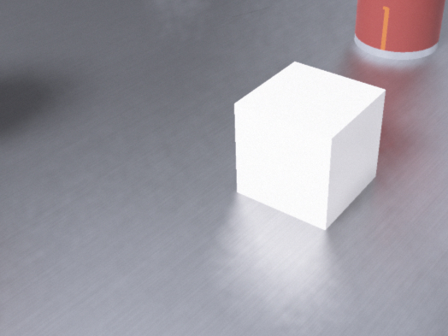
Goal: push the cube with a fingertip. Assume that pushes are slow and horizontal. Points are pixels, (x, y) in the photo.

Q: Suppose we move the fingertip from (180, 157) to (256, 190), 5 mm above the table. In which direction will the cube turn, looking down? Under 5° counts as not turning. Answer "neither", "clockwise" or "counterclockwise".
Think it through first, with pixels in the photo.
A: In the photo, it goes mostly right.
The center of mass is at (309, 142). Projected to the push's height, it's at (307, 175).
The push's line passes below the center of mass.
Pushing right, below the center of mass, turns it counterclockwise.
Answer: counterclockwise
